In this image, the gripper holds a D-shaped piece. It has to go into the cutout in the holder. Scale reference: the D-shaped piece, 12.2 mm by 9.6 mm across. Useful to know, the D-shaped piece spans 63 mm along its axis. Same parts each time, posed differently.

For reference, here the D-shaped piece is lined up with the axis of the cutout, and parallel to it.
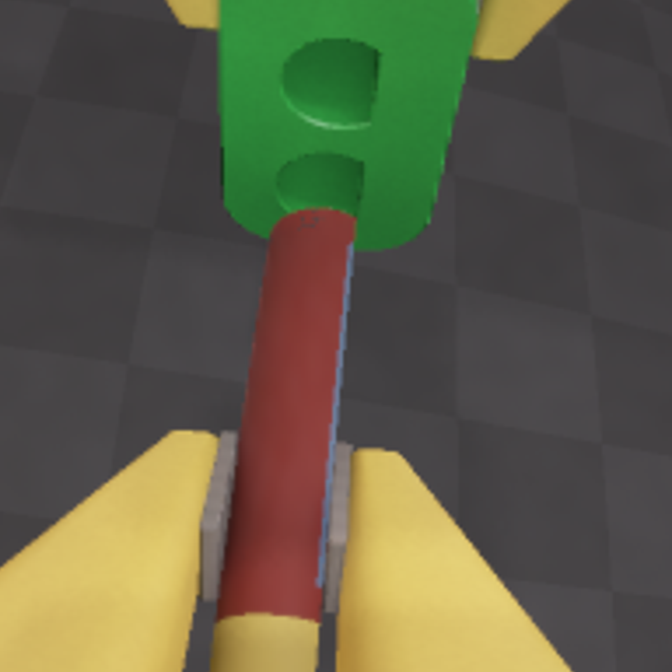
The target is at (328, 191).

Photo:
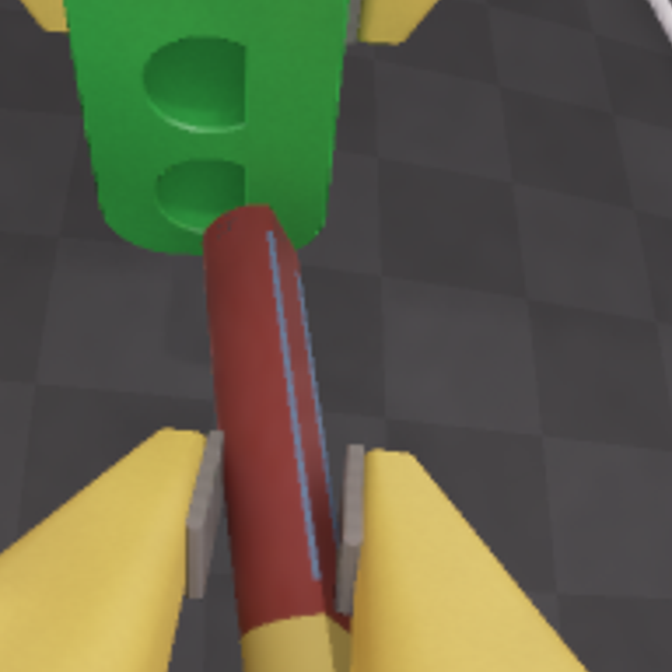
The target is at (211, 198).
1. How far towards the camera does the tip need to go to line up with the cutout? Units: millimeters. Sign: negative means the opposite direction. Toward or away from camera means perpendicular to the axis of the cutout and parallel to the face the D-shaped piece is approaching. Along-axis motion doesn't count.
5
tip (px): (254, 235)

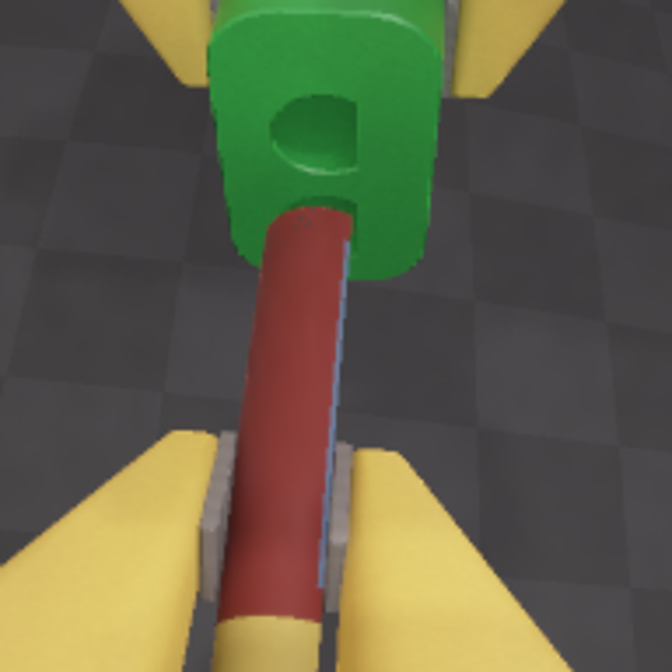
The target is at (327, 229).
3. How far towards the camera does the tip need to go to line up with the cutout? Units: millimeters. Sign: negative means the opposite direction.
-11
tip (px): (318, 238)

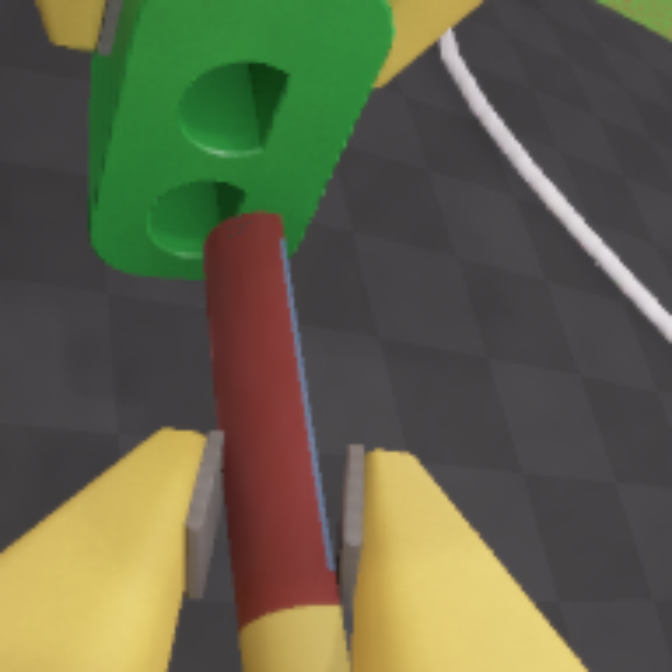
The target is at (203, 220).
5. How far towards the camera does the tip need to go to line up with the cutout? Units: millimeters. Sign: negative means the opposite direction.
2
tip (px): (254, 245)
